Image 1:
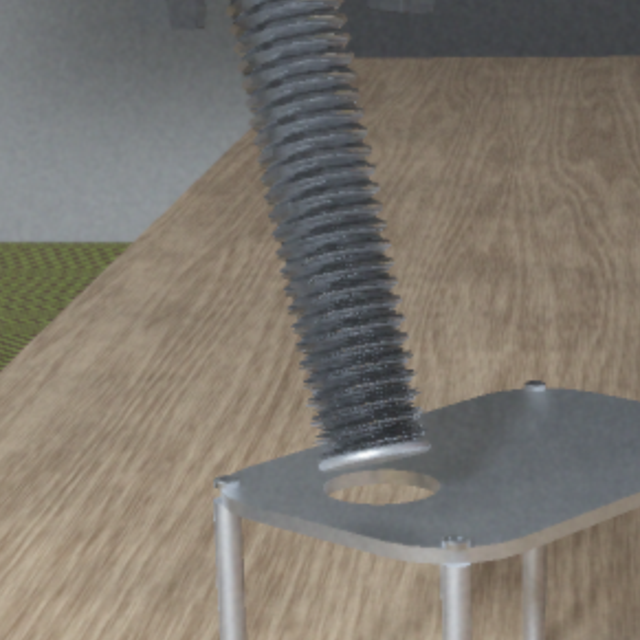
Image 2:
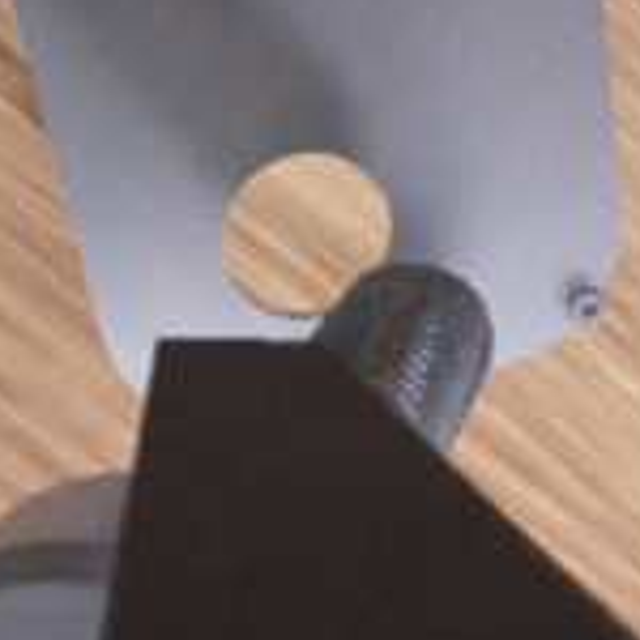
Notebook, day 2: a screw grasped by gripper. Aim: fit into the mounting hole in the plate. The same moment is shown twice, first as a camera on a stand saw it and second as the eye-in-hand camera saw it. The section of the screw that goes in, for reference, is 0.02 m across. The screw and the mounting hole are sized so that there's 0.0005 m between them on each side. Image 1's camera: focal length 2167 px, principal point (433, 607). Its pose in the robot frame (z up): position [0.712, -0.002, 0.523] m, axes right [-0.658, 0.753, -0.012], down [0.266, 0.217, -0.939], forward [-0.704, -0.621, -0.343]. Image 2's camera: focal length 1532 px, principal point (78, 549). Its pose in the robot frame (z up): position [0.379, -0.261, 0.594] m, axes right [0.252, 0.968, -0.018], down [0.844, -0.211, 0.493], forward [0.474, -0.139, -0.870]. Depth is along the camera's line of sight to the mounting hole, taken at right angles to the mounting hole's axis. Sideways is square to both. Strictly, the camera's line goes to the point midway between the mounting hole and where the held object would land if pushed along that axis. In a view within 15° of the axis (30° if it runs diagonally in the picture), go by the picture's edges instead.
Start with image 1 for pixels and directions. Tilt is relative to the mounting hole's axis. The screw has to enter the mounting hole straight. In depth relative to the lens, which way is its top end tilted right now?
Away from the lens
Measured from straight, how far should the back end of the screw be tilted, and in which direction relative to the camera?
19.4°, toward the camera
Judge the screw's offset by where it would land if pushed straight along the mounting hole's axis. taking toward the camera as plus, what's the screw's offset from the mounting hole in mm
+15.4 mm
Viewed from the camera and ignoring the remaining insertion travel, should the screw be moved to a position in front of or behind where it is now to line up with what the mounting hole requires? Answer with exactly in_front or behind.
behind
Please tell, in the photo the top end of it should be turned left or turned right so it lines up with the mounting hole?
right
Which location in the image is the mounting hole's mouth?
(381, 486)
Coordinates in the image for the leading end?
(375, 460)
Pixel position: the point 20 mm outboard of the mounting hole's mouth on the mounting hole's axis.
(379, 376)
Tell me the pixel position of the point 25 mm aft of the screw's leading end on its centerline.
(346, 315)
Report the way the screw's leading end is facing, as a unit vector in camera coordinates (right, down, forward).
[0.20, 0.98, 0.02]
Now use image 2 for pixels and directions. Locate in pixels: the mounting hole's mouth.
(307, 238)
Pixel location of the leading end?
(414, 337)
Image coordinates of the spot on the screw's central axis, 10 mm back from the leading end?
(396, 364)
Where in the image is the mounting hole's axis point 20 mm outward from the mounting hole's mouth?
(327, 296)
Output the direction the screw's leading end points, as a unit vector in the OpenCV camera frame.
[0.39, -0.43, 0.82]
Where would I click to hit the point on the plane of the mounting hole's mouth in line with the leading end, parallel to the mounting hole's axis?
(401, 309)
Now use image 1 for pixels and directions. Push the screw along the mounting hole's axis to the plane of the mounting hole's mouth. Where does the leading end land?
(377, 512)
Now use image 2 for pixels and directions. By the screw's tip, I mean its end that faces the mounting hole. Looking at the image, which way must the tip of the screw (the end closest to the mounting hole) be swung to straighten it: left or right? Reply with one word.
left
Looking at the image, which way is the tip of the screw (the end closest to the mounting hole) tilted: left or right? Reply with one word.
right
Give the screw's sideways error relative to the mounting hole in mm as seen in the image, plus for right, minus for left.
+7.3 mm
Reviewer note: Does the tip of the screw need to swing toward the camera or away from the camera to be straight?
The tip needs to swing 11.3° toward the camera.
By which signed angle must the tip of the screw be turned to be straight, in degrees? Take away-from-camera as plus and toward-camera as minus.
-11.3°
